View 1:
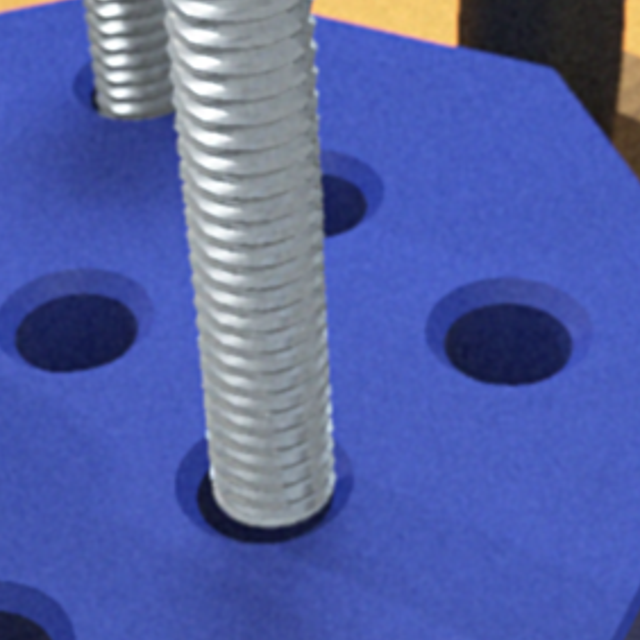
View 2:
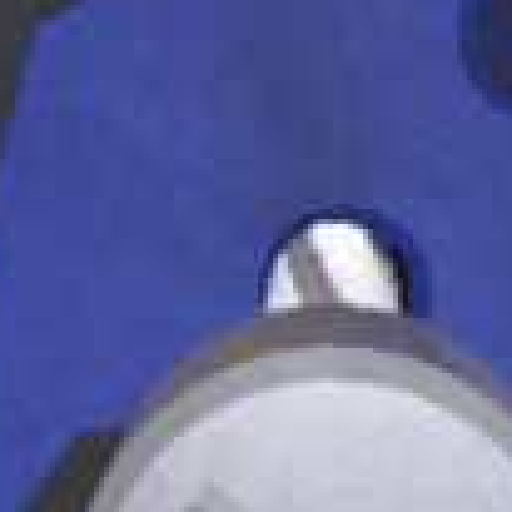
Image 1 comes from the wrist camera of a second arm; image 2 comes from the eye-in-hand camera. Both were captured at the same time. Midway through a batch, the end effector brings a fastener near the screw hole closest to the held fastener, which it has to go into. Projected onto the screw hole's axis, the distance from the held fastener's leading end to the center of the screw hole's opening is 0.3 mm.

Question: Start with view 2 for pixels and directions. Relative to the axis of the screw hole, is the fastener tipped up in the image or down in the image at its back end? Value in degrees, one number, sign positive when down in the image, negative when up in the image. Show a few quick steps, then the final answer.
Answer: Tip at (332, 280)
50 mm back along its center line: (332, 418)
If it were straight, that would be at (332, 396)
The difference has a component of 21.8 px down in the image
At about 15.52 px/mm, that's 21.8 / 15.52 = 1.4 mm
Its back end leans asin(1.4 / 50) = 2° that way, so its tip points up in the image
=> 2

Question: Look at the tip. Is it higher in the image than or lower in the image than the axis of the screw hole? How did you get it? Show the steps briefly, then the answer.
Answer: Tip at (332, 280), screw hole at (345, 292)
Gap along the axis ≈ 0.3 mm
Pushed straight in, it lands at (332, 279)
Its miss has a component of 12.8 px up in the image
Scale that way ≈ 9.9 px/mm
Offset = 12.8 / 9.9 = 1.3 mm
=> higher

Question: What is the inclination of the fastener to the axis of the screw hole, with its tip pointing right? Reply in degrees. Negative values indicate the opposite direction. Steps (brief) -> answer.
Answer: Tip at (332, 280)
50 mm back along its center line: (332, 418)
If it were straight, that would be at (332, 396)
The difference has a component of 0.1 px right
At about 15.42 px/mm, that's 0.1 / 15.42 = 0.0 mm
Its back end leans asin(0.0 / 50) = 0° that way
=> 0

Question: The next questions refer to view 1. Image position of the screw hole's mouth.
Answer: (264, 479)

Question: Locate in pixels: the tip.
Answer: (273, 488)

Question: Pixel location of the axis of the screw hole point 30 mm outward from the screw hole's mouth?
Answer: (242, 236)

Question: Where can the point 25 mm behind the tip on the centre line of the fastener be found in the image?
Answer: (259, 284)

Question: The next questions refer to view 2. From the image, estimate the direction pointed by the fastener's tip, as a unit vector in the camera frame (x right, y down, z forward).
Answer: [0.00, 0.00, 1.00]

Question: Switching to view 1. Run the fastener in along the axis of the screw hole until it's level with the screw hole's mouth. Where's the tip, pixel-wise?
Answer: (273, 490)
